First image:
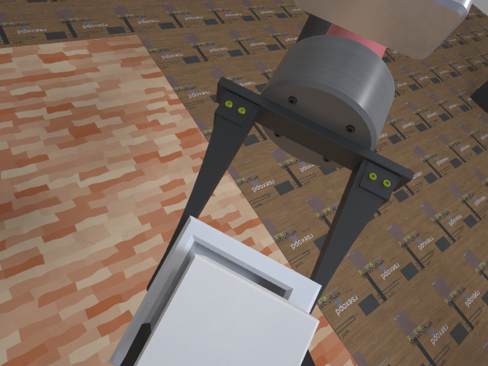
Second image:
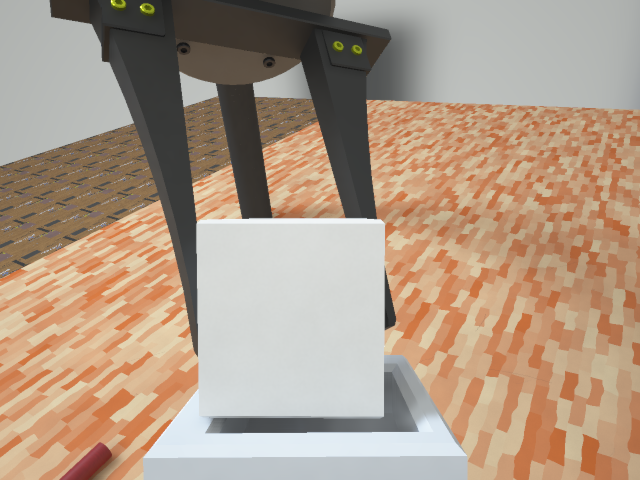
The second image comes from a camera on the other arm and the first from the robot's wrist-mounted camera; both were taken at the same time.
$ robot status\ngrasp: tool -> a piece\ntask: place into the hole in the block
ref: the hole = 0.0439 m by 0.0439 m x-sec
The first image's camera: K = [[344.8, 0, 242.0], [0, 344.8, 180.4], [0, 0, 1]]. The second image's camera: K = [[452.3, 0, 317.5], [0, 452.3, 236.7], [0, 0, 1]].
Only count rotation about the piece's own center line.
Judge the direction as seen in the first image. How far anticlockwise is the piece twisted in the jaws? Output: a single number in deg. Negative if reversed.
-27.7
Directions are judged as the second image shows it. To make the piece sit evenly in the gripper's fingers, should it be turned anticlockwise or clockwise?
Anticlockwise
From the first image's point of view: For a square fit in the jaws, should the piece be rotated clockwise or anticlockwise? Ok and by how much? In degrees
27.7° anticlockwise
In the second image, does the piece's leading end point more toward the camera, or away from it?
Away
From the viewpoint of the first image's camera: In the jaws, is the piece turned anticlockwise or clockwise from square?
Clockwise
